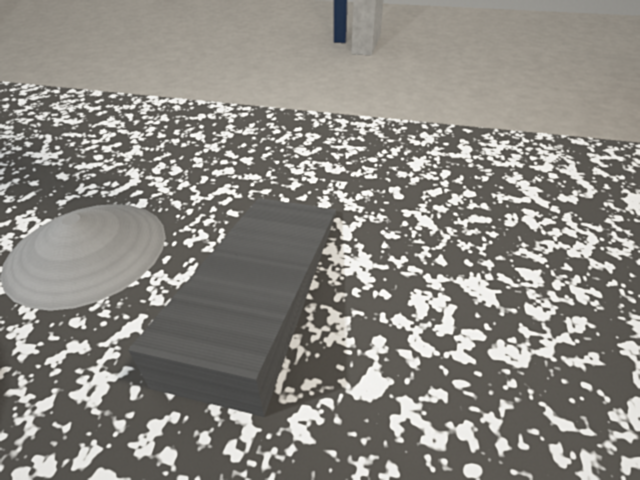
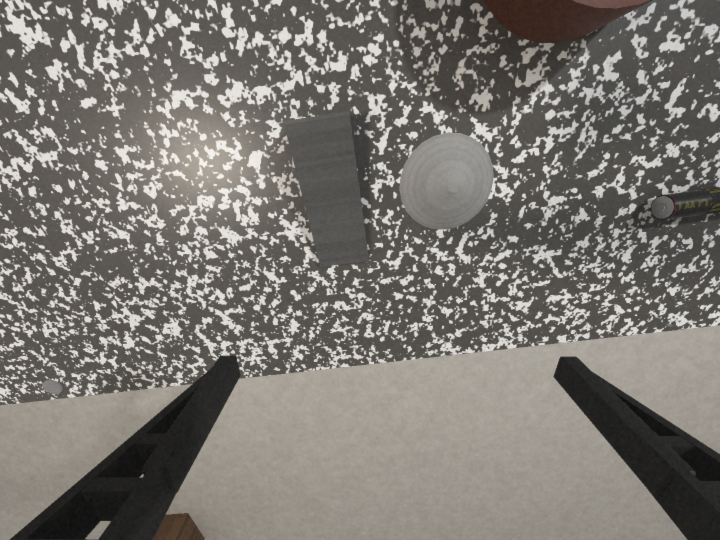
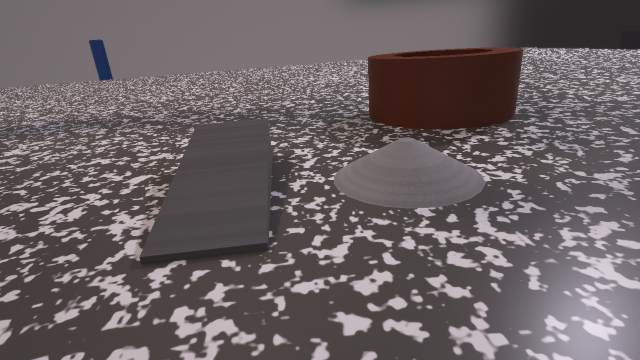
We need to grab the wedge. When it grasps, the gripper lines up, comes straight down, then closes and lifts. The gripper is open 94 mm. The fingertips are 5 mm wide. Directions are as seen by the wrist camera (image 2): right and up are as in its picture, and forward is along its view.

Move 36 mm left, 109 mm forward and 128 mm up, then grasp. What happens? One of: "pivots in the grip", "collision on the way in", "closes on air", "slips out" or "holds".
holds

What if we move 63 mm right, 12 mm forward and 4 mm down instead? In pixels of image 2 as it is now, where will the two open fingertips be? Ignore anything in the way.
(438, 365) and (716, 366)

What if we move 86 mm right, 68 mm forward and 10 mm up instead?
(451, 304) and (627, 304)
